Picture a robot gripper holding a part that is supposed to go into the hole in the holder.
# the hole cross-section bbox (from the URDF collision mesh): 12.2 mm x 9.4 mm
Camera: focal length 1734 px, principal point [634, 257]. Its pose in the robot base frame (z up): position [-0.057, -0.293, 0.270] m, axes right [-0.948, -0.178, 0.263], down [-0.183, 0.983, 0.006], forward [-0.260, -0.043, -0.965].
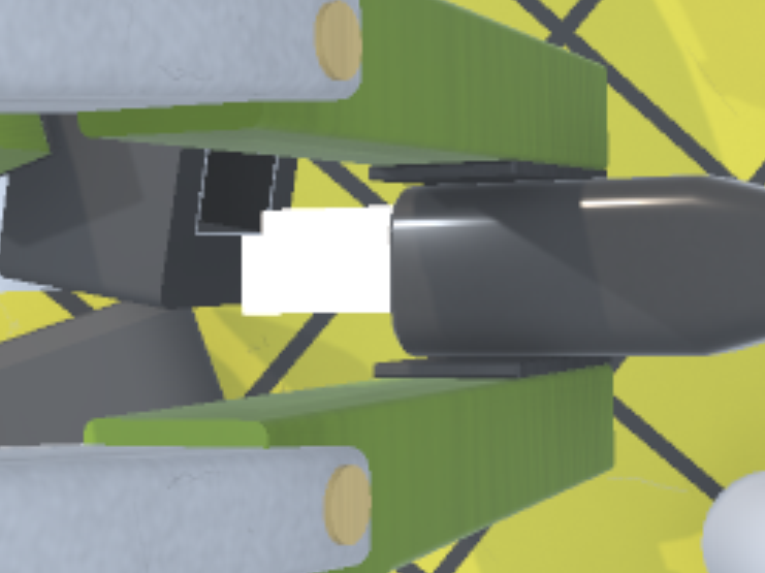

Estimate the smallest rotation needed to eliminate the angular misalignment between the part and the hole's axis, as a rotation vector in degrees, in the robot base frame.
[-5, -5, -9]
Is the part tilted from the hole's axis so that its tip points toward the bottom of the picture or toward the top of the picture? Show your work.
Tip at [277, 274]
30 mm back along its center line: [596, 267]
If it were straight, that would be at [601, 333]
The difference has a component of 64.0 px toward the top of the picture
At about 12.18 px/mm, that's 64.0 / 12.18 = 5.3 mm
Its rear end leans asin(5.3 / 30) = 10° that way, so its tip points toward the bottom of the picture
So: Down
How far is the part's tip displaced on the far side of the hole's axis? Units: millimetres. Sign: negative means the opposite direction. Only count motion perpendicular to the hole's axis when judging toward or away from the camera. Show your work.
Tip at [277, 274], hole at [237, 192]
Gap along the axis ≈ 5.3 mm
Pushed straight in, it lands at [223, 264]
Its miss has a component of 1.4 px nearer to the camera
Scale that way ≈ 5.59 px/mm
Offset = 1.4 / 5.59 = 0.3 mm
So: -0.3
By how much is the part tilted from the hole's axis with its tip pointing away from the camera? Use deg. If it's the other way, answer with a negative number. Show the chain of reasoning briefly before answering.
If it were straight, the part would be seen about 63° from end-on
It's seen about 58° from end-on
Its rear end leans 63 - 58 = 5° nearer to the camera, so its tip points further from the camera
So: 5
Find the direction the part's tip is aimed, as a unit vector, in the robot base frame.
[0.79, 0.17, -0.58]
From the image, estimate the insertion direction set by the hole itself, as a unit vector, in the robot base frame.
[0.86, 0.00, -0.51]
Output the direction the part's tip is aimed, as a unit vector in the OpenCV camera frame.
[-0.94, 0.02, 0.35]
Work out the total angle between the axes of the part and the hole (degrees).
11
